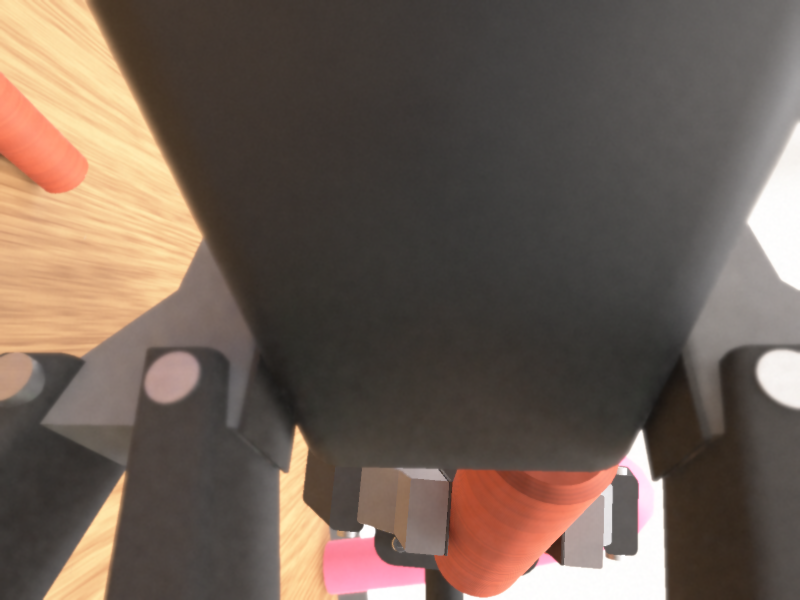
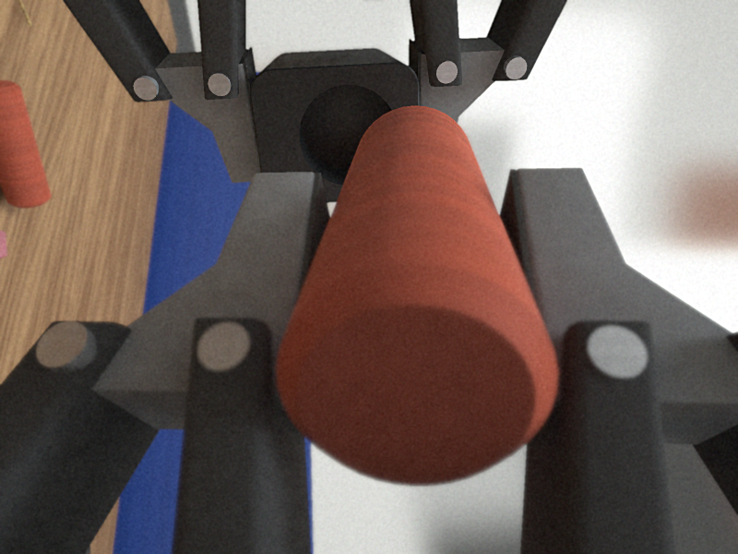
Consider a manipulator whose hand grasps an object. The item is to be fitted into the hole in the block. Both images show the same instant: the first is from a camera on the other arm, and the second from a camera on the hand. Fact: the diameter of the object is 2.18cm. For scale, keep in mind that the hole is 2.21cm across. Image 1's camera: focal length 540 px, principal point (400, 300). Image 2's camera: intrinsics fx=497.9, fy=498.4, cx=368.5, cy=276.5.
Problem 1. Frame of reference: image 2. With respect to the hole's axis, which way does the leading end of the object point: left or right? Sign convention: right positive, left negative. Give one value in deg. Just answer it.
9.3

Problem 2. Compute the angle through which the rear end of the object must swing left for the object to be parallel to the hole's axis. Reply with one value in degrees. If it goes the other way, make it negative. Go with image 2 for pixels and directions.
-9.3

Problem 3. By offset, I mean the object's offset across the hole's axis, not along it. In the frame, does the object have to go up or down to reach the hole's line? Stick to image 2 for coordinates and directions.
It has to go up in the frame.

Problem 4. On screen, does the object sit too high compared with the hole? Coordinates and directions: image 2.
No

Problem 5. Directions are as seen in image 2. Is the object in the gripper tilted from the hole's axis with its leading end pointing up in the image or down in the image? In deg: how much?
1.0 deg up

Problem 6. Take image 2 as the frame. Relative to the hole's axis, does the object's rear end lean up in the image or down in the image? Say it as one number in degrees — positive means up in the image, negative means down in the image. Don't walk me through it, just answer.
-1.0

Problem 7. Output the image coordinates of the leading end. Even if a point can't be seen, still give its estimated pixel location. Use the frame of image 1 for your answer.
(552, 427)

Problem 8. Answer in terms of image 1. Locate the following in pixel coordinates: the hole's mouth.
(481, 354)

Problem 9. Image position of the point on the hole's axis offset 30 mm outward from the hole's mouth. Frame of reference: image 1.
(477, 459)

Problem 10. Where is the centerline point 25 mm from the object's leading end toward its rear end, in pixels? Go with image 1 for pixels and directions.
(514, 488)

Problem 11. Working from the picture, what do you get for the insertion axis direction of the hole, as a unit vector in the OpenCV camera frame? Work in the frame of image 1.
[-0.09, -0.65, -0.75]

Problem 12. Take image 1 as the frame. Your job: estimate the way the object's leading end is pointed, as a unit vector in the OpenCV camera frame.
[0.07, -0.64, -0.77]

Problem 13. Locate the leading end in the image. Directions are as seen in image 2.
(413, 164)

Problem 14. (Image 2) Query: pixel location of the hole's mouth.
(349, 137)

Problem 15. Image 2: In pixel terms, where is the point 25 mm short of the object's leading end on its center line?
(413, 212)

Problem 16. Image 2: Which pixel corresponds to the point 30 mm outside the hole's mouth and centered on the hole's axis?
(357, 175)

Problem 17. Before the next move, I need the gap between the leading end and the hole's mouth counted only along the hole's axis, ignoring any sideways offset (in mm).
20.7

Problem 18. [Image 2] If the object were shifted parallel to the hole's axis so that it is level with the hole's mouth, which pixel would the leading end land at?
(398, 139)

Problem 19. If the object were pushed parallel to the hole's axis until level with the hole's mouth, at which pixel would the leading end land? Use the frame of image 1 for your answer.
(572, 346)

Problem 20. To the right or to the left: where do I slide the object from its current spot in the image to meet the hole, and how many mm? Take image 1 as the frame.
To the left, 10.6 mm

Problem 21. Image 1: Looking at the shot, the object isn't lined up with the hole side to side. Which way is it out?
Right
